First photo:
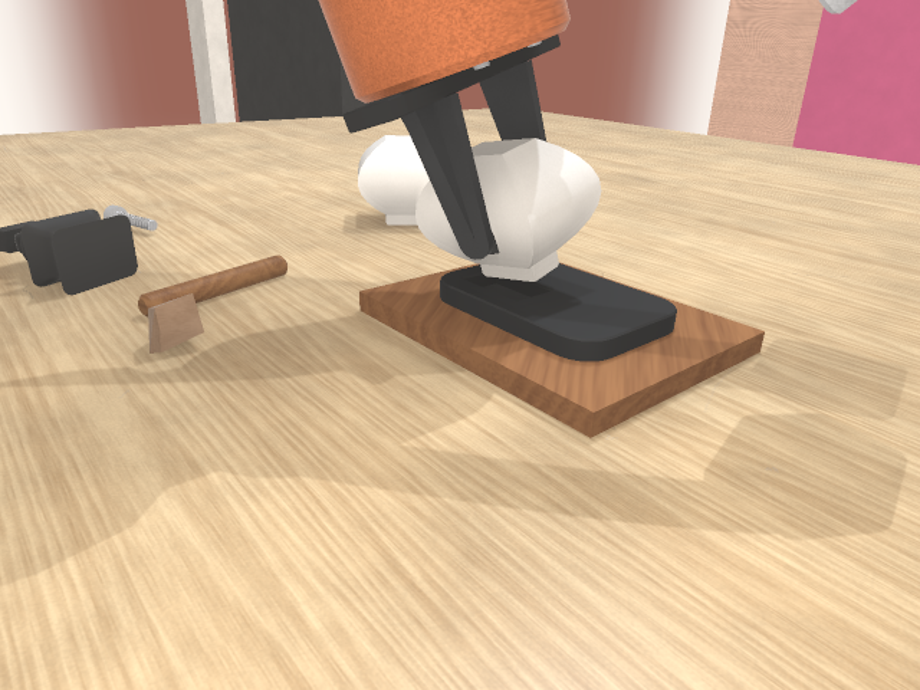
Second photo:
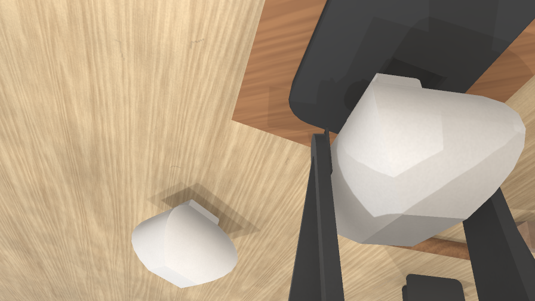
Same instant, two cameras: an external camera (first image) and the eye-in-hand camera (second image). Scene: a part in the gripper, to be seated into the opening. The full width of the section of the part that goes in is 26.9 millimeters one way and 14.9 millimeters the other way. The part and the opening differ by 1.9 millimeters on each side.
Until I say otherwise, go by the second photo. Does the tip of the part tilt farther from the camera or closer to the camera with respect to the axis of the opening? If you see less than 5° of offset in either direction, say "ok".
closer
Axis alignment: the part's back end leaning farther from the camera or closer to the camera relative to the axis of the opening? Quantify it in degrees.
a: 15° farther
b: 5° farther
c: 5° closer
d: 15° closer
a
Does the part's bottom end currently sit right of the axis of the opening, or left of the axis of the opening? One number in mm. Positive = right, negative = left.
-5
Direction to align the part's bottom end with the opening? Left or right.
right
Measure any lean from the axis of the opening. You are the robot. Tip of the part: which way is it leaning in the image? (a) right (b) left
b
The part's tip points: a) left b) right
a
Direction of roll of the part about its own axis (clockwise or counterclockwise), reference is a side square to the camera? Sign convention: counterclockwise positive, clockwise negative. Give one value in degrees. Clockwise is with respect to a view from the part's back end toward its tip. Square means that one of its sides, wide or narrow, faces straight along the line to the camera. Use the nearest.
-33
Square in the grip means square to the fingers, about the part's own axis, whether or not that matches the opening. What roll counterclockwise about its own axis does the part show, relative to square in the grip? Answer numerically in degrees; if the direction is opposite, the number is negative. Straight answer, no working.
-10
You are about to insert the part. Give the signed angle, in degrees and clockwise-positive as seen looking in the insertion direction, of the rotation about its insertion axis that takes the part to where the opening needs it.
+5°
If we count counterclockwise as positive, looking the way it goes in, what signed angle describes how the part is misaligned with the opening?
5°
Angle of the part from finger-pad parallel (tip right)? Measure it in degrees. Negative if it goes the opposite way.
0
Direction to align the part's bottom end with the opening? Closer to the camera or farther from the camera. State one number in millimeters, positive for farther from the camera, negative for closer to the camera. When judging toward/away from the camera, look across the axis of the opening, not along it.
4
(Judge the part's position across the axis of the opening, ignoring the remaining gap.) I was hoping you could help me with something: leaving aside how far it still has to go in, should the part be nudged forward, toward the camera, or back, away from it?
back
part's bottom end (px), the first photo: (520, 271)
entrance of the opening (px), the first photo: (506, 283)
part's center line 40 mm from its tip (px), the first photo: (497, 170)
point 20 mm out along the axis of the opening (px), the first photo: (509, 232)
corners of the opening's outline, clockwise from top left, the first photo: (462, 277), (496, 268), (552, 289), (516, 300)
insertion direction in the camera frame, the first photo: [-0.03, 0.91, 0.42]
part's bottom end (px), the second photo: (379, 100)
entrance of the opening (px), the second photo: (394, 102)
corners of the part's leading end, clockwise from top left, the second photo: (376, 73), (416, 78), (380, 123), (346, 119)
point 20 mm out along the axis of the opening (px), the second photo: (398, 139)
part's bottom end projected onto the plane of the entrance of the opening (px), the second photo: (378, 94)
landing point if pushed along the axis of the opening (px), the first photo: (520, 280)
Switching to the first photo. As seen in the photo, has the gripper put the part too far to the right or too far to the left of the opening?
It has put it too far to the right.
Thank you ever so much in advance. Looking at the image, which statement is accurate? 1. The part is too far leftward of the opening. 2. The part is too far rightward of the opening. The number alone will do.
2
